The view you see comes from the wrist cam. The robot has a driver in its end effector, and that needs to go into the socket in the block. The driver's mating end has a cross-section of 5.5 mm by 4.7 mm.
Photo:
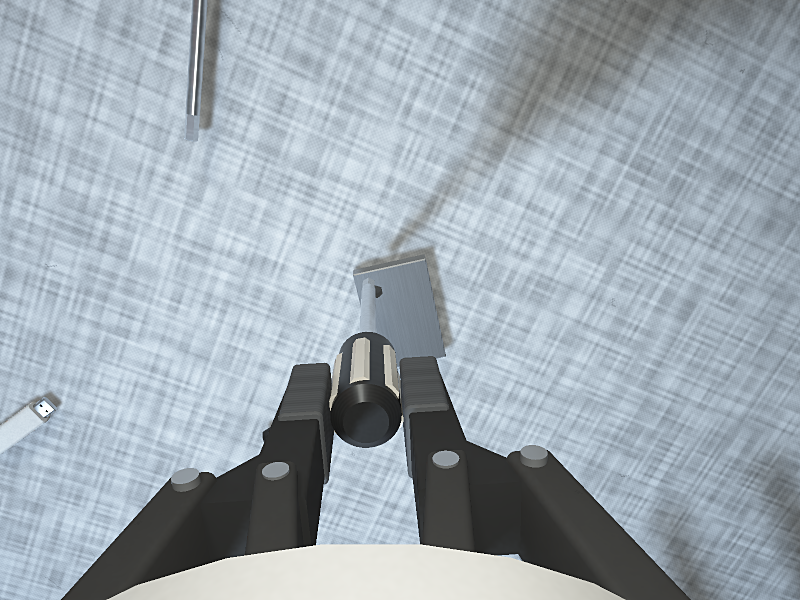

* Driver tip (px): x=368, y=283
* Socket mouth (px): x=376, y=291
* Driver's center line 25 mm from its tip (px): x=368, y=301
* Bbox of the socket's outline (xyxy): [369, 285, 382, 297]
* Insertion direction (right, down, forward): [-0.05, -0.31, 0.95]
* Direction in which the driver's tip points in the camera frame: [-0.05, -0.29, 0.96]
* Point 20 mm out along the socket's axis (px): x=376, y=306
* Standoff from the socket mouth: 11.7 mm
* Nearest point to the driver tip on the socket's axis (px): x=376, y=299
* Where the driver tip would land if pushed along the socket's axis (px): x=368, y=276

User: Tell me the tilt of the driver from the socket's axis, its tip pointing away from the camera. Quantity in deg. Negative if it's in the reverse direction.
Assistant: 1

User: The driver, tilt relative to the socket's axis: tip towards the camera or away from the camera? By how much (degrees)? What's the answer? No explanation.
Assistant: 1 degree away

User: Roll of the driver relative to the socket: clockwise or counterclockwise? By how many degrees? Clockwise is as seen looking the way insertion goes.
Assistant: 10 degrees clockwise

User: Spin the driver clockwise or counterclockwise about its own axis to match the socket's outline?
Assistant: Counterclockwise

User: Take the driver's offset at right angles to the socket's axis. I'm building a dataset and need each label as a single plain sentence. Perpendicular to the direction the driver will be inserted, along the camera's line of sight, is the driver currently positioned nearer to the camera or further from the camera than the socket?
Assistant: It is positioned nearer to the camera.

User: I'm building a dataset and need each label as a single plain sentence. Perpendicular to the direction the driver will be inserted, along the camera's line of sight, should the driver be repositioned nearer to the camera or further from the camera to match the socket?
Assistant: It should be repositioned further from the camera.
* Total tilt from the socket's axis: 1 degree
